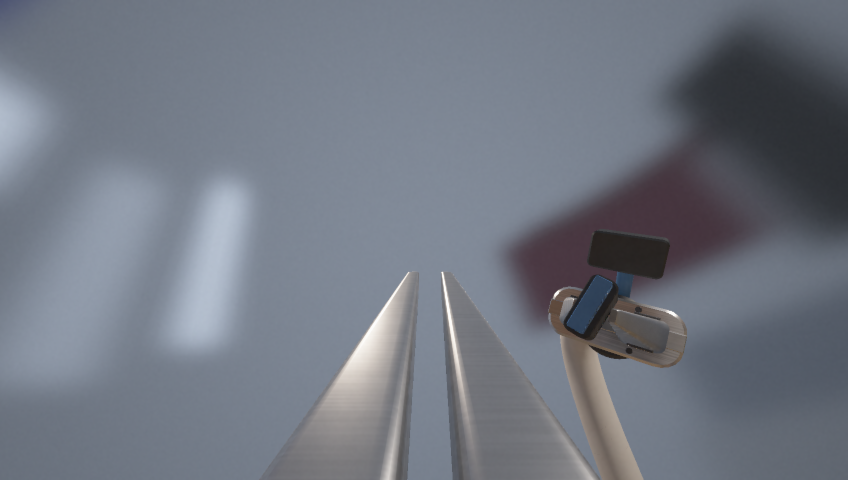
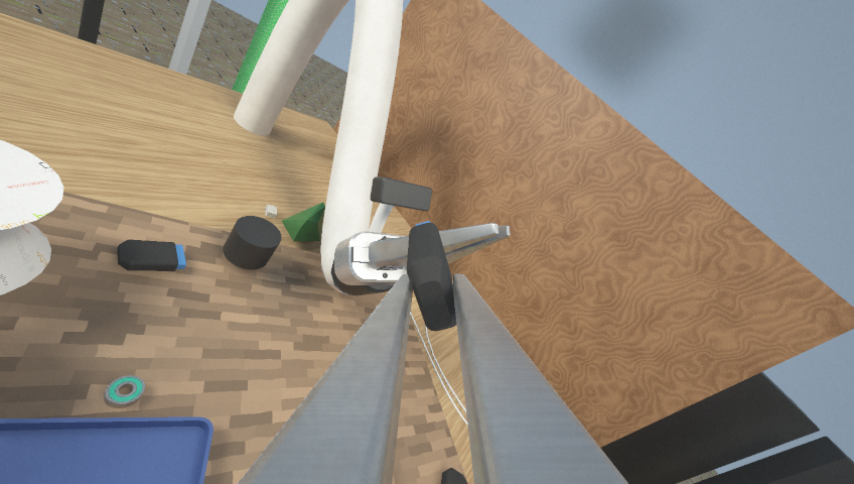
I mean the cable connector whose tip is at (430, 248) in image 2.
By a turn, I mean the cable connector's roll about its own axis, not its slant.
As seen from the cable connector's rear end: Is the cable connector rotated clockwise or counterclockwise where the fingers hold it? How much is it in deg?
counterclockwise, 16°
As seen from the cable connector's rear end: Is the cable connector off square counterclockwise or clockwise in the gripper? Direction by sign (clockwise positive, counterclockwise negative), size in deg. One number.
-16
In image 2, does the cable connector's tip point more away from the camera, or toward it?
away
